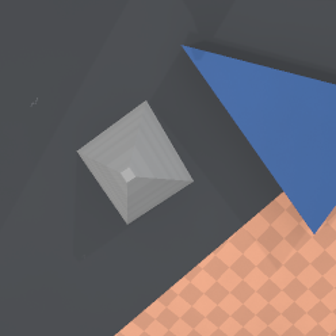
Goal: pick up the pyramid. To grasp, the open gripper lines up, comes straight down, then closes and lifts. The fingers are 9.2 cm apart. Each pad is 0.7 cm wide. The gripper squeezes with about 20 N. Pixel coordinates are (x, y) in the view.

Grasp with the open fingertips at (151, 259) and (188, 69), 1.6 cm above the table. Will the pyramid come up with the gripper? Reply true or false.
false
